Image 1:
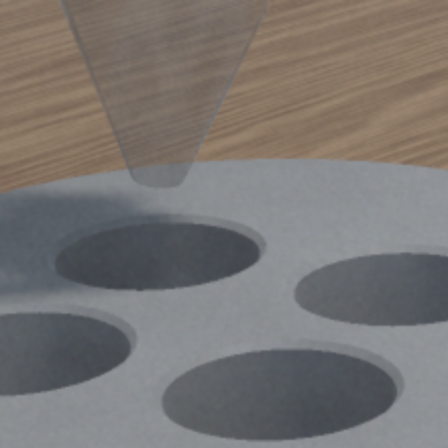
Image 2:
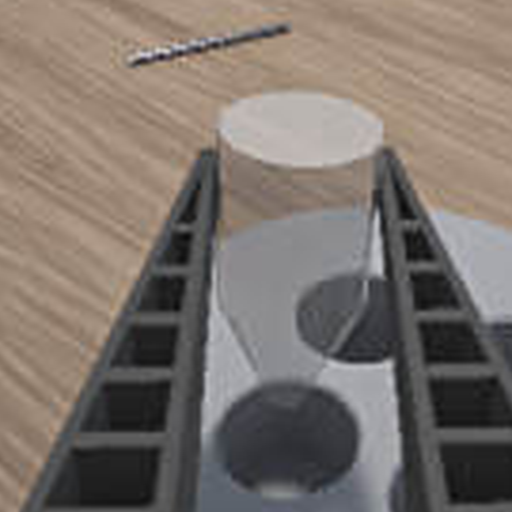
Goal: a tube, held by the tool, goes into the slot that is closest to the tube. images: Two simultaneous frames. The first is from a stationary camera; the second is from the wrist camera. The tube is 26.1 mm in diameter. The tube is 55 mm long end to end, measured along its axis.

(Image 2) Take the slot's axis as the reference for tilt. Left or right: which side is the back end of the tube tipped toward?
Right
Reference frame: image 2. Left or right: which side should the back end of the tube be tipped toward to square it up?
Left
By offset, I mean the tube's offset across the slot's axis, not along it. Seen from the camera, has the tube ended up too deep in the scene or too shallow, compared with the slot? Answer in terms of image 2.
Too deep
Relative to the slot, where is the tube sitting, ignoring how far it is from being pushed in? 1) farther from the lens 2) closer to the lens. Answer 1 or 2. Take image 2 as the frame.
1
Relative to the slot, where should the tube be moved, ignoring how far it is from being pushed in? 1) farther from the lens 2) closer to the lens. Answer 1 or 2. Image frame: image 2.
2
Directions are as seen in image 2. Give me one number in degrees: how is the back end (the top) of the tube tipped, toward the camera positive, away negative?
-7.6°
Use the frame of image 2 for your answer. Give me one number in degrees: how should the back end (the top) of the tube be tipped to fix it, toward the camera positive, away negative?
+7.6°
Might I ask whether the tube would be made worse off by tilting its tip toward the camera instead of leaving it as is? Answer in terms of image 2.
Yes
